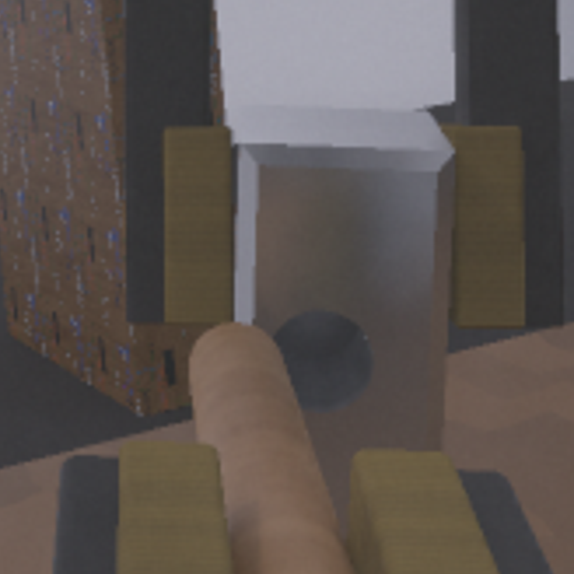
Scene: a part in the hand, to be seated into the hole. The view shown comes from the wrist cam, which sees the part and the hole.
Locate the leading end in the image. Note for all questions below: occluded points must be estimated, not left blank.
(235, 368)

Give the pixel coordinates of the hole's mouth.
(320, 361)

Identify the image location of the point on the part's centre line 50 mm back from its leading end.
(275, 536)

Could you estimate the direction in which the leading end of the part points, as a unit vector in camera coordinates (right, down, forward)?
[0.06, -0.09, 0.99]

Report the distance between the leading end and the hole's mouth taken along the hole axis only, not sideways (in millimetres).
7.0 mm

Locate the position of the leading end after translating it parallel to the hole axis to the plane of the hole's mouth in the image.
(236, 351)

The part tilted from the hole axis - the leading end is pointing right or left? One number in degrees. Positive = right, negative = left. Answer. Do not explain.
-4

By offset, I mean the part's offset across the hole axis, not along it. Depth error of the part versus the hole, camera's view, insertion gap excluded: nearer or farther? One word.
nearer

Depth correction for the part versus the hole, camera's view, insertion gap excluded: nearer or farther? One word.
farther
